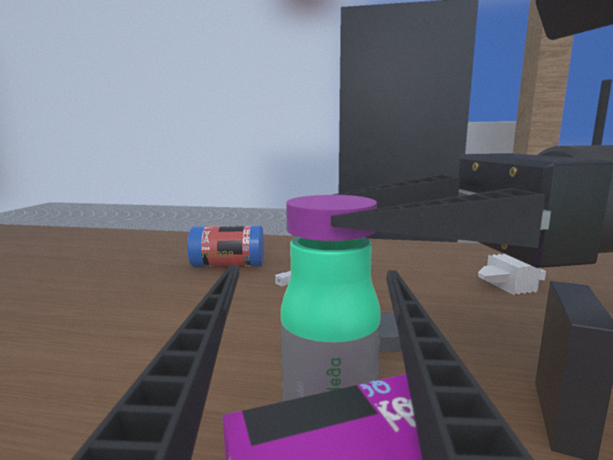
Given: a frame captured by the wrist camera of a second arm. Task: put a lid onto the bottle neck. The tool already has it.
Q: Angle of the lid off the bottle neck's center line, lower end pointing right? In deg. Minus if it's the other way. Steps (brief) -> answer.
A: Lower end at (330, 229)
10 mm back along its center line: (331, 211)
If it were straight, that would be at (331, 211)
The difference has a component of 0.0 px left
At about 1.86 px/mm, that's 0.0 / 1.86 = 0.0 mm
Its tail end leans asin(0.0 / 10) = 0° that way
Final answer: 0
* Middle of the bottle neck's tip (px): (330, 240)
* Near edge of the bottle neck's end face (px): (330, 252)
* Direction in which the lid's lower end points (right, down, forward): [0.01, 0.97, 0.24]
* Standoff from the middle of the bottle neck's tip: 6.5 mm
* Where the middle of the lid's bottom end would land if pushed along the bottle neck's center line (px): (330, 240)
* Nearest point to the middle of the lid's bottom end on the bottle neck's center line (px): (330, 229)
